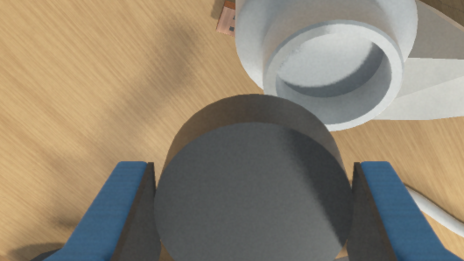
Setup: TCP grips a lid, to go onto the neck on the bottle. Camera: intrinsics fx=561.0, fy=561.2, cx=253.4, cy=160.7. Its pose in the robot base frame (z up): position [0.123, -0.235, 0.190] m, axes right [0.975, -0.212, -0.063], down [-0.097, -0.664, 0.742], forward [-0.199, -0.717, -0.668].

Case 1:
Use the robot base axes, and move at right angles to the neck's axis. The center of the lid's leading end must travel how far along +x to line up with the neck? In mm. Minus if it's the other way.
19

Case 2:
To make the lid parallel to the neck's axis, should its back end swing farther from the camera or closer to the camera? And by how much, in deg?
21 deg farther

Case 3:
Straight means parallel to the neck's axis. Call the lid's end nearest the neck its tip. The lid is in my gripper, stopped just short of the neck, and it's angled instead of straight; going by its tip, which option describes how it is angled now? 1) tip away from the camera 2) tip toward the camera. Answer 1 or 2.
1

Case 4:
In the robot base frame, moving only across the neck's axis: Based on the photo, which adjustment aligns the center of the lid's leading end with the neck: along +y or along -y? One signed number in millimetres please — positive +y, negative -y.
5

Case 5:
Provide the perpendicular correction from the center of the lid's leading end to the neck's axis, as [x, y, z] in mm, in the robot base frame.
[18.6, 5.1, -1.4]

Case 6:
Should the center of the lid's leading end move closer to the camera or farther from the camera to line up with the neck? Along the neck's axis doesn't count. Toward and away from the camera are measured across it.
Closer

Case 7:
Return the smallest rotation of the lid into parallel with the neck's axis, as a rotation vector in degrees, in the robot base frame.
[21, -4, -2]

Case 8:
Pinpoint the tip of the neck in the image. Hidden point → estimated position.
[333, 82]

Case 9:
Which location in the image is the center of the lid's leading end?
[253, 177]

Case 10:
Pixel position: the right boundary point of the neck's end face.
[401, 75]

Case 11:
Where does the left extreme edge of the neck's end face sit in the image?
[265, 89]

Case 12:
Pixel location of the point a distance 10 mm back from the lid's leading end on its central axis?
[253, 202]

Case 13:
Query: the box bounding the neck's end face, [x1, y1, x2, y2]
[265, 24, 401, 131]

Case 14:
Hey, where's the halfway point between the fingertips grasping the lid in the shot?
[253, 206]

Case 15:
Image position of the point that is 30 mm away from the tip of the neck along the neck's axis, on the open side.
[351, 190]

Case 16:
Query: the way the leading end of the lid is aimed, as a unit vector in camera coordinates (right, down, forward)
[0.00, -0.44, 0.90]

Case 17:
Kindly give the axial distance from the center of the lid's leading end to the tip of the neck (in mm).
19

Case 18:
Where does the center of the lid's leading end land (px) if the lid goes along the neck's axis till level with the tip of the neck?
[252, 114]

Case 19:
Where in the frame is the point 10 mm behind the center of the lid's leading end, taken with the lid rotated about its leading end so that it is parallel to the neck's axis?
[254, 216]
